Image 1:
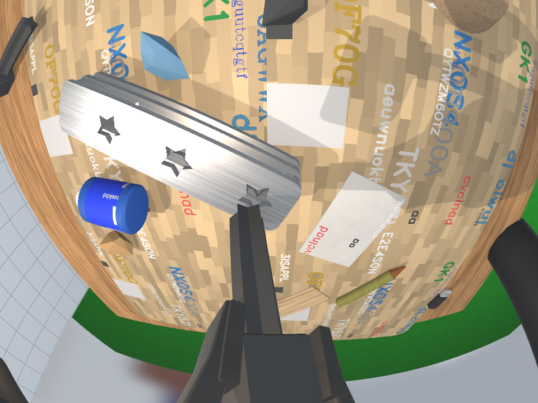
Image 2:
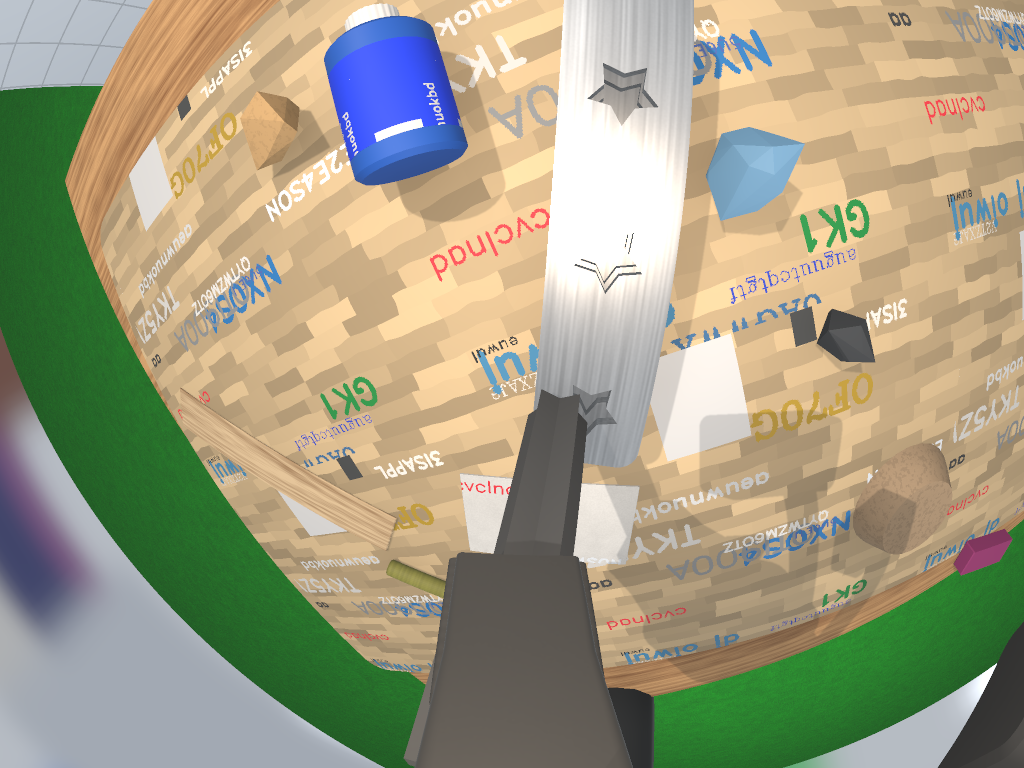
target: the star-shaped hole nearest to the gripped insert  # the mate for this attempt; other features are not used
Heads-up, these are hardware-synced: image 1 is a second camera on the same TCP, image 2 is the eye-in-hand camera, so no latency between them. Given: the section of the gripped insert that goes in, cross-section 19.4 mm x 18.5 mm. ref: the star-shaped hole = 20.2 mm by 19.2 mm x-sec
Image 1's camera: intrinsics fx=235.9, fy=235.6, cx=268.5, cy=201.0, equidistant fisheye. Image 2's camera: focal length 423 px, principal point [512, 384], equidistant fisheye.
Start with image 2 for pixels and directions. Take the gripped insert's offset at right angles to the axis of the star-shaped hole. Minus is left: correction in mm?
9.7 mm

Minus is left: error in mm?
-9.7 mm

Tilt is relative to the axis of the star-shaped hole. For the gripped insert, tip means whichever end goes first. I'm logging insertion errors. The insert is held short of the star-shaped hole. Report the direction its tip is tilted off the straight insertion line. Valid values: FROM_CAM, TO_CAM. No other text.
TO_CAM

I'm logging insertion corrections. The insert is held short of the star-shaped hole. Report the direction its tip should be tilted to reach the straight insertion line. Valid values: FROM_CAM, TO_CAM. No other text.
FROM_CAM

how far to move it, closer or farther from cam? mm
farther, 1.1 mm
